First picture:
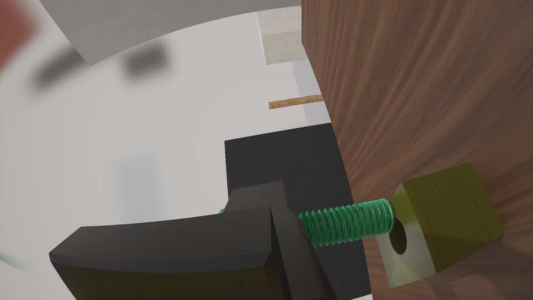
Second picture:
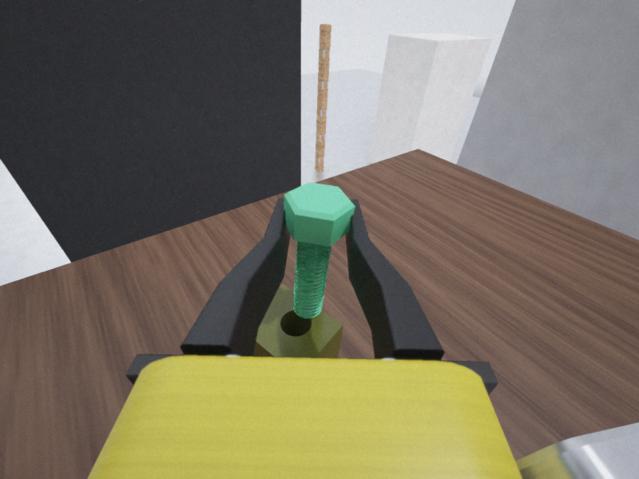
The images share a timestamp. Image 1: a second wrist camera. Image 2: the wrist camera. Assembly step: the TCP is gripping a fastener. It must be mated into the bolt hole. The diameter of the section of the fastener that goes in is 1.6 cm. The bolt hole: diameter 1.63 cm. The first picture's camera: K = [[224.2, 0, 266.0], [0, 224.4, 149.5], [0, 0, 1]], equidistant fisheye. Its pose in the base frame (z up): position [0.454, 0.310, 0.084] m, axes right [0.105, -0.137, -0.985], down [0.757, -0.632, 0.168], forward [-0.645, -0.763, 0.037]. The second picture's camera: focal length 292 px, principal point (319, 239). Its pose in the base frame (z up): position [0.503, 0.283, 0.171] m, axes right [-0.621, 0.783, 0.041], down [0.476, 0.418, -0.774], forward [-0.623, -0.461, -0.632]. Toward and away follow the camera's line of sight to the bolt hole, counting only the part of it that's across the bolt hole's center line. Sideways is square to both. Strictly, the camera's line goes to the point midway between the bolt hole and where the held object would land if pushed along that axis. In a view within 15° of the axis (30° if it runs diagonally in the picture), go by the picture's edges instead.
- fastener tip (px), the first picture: (386, 215)
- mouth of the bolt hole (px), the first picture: (397, 236)
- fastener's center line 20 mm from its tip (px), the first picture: (343, 224)
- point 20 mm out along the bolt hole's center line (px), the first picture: (353, 249)
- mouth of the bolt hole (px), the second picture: (296, 322)
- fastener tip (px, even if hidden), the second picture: (307, 307)
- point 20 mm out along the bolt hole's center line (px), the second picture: (295, 297)
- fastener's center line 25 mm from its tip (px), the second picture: (310, 275)
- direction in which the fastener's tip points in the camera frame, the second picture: [-0.10, 0.78, 0.62]
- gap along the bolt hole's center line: 0.001 m
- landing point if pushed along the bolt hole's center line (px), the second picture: (307, 308)
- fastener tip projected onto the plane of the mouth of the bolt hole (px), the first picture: (388, 215)
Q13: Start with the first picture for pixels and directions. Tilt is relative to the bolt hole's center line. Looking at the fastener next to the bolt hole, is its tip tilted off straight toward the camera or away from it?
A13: Its tip is tilted off away from the camera.
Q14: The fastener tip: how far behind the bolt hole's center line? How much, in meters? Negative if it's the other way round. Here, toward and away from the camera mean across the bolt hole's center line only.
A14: 0.004
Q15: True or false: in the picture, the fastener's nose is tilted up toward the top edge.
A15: False
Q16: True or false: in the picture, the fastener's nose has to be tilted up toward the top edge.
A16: True
